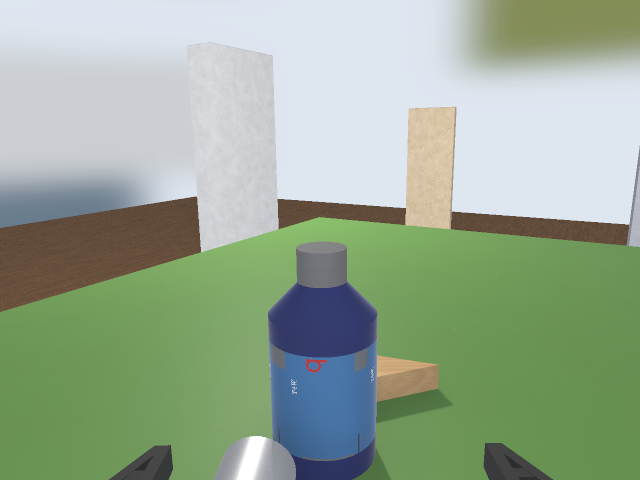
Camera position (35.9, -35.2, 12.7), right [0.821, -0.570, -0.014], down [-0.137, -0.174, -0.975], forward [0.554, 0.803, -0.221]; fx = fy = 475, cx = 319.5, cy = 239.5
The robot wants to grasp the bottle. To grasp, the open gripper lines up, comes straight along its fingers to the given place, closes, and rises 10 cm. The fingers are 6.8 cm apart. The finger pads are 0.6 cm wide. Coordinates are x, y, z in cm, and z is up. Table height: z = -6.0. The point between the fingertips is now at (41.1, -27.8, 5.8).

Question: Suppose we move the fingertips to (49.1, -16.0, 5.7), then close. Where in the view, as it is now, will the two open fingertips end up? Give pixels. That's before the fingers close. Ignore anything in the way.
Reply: (253, 273) and (386, 272)

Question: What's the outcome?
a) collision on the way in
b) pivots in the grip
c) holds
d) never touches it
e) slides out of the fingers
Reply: d

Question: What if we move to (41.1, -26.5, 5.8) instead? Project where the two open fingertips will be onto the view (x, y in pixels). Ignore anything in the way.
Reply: (154, 427) and (438, 425)

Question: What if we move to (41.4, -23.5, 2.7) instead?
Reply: (144, 466) and (364, 464)

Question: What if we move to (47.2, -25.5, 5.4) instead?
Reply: (332, 360) and (540, 358)

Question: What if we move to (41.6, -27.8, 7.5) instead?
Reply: (186, 378) and (502, 376)

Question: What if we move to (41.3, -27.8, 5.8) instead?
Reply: (177, 455) and (487, 452)

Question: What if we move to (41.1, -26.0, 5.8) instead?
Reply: (149, 418) and (423, 416)

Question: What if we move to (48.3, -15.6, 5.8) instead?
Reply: (234, 272) and (369, 271)

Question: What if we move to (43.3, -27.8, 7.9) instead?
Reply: (255, 345) and (547, 342)
